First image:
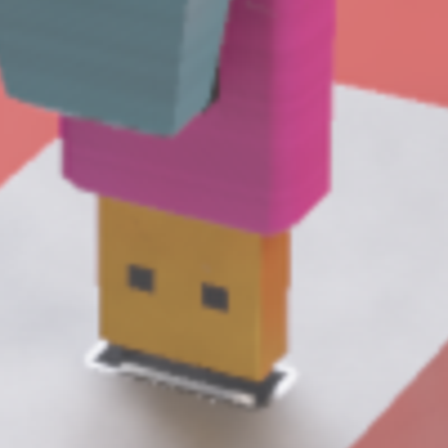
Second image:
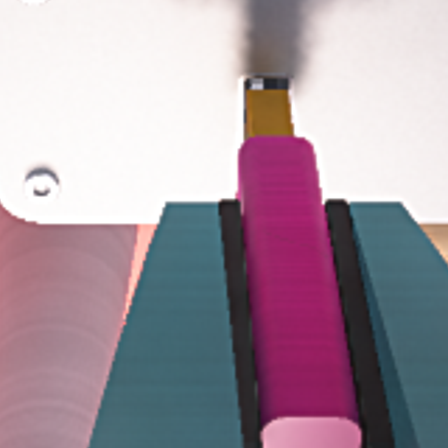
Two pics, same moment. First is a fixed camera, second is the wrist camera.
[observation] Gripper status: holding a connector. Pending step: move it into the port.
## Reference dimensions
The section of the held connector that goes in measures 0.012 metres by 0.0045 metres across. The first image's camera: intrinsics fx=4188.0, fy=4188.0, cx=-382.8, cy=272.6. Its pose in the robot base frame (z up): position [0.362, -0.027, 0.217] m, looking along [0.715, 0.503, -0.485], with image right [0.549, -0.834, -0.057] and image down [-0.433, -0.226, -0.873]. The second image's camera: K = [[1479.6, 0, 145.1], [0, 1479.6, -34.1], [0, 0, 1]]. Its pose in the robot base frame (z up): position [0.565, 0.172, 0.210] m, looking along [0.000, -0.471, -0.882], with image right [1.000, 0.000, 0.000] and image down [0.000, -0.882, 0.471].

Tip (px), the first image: [192, 347]
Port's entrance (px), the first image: [189, 367]
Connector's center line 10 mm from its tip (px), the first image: [193, 215]
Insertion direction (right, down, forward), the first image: [0.06, 0.87, 0.49]
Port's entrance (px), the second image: [264, 125]
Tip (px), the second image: [265, 134]
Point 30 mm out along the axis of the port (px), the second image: [287, 308]
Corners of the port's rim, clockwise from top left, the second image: [244, 77], [289, 77], [284, 171], [240, 171]
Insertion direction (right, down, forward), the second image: [0.00, -0.47, 0.88]
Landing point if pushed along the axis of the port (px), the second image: [264, 126]
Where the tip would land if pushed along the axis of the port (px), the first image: [192, 368]
